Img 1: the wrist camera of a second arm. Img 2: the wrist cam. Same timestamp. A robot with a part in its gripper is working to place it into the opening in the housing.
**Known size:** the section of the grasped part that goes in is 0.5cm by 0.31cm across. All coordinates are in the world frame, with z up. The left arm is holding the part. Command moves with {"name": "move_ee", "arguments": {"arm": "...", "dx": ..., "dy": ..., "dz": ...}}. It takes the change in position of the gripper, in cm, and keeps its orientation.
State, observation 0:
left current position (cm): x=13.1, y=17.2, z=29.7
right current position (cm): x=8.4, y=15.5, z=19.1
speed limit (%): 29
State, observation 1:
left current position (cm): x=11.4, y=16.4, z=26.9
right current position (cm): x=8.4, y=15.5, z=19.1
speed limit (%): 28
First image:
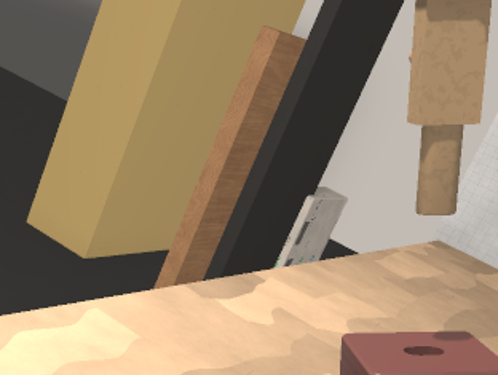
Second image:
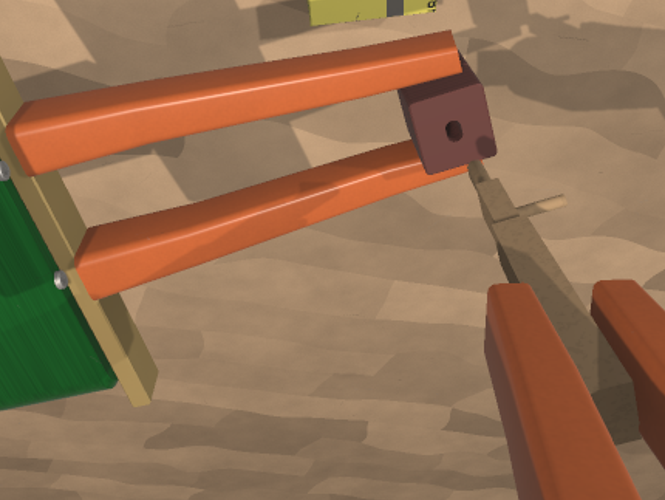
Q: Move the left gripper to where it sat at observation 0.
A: {"name": "move_ee", "arguments": {"arm": "left", "dx": 1.7, "dy": 0.8, "dz": 2.8}}
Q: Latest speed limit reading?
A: 28%
